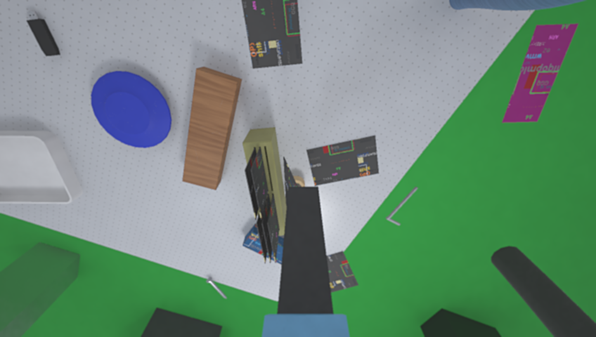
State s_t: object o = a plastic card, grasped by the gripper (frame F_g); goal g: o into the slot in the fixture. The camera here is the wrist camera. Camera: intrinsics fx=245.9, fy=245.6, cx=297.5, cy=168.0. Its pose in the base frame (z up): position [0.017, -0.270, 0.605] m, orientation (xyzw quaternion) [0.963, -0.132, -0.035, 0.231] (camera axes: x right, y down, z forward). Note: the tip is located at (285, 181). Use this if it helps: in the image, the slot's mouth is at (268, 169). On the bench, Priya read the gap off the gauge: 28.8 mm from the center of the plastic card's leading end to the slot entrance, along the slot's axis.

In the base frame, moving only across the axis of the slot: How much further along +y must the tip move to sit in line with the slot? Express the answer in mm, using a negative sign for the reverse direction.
3.8
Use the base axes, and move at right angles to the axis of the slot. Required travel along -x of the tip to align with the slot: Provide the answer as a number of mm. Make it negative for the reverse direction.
19.0
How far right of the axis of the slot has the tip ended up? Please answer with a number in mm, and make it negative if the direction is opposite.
18.6
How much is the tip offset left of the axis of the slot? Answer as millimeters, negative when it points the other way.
-18.6
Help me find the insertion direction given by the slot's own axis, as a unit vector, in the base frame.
[0.00, 0.00, -1.00]
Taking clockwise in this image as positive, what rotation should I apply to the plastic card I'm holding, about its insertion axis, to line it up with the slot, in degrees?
-4°
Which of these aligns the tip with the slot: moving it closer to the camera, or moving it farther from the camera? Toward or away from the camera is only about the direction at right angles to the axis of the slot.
farther
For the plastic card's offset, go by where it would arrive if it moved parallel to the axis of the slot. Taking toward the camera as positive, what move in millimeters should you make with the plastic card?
-5.1 mm
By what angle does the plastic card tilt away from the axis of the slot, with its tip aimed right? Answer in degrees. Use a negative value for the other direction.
-13
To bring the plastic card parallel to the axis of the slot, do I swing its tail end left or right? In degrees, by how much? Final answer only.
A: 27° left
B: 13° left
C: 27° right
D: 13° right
B
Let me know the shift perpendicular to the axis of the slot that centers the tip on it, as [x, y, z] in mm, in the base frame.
[-19.0, 3.8, 0.0]
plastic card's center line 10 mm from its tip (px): (286, 186)
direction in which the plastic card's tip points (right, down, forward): [-0.22, -0.42, 0.88]
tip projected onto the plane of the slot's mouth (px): (286, 168)
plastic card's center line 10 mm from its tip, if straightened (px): (284, 186)
